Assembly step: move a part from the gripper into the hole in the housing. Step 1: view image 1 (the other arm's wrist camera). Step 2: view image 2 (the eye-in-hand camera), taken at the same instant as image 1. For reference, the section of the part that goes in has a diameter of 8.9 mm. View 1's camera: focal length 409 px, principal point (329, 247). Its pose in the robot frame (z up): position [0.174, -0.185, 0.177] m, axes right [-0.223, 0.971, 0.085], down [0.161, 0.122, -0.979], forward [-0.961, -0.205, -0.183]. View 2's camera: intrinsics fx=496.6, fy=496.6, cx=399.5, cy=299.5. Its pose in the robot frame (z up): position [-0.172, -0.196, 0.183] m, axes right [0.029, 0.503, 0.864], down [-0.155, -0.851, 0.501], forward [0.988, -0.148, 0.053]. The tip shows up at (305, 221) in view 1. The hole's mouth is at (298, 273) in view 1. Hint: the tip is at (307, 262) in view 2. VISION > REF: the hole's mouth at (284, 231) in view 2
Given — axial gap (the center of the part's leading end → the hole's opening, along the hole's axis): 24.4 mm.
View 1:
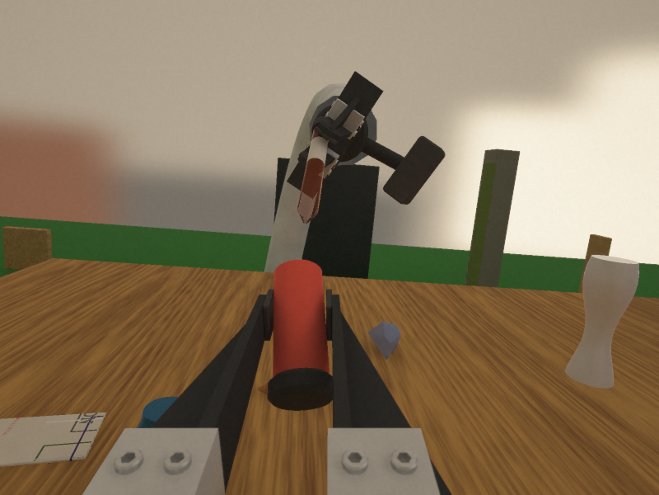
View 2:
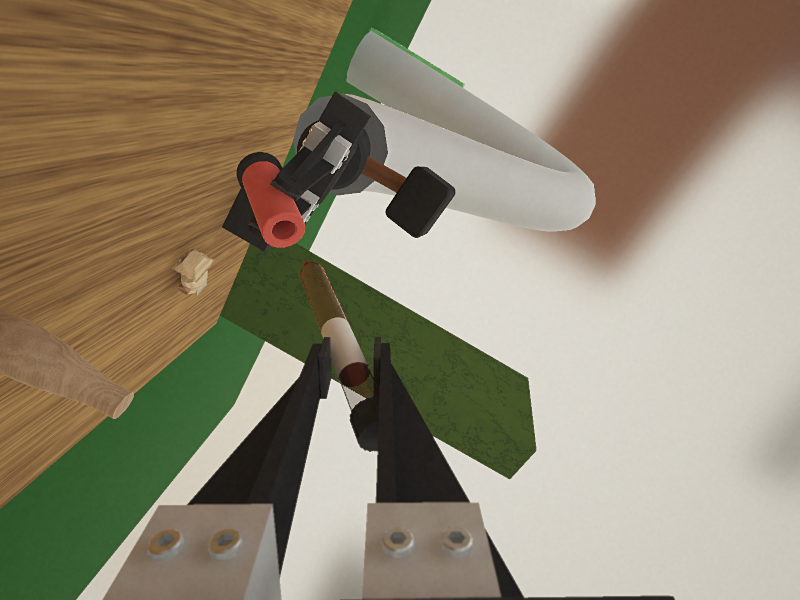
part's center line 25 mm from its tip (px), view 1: (311, 187)
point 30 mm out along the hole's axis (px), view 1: (296, 213)
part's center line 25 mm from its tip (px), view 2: (322, 298)
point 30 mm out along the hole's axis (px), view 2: (304, 279)
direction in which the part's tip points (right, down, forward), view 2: [-0.34, -0.54, 0.77]
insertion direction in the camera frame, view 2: [-0.40, -0.69, 0.61]
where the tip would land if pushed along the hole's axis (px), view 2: (290, 224)
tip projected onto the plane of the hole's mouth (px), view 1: (308, 271)
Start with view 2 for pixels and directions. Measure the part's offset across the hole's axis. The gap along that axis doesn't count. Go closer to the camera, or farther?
Farther.
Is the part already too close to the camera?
Yes
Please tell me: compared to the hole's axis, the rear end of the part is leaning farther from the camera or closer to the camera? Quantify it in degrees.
13 degrees closer
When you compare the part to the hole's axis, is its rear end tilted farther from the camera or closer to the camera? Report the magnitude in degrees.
13 degrees closer
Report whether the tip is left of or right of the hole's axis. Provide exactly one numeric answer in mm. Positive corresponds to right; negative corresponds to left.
3.4
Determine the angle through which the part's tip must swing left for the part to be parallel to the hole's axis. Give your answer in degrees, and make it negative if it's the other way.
1
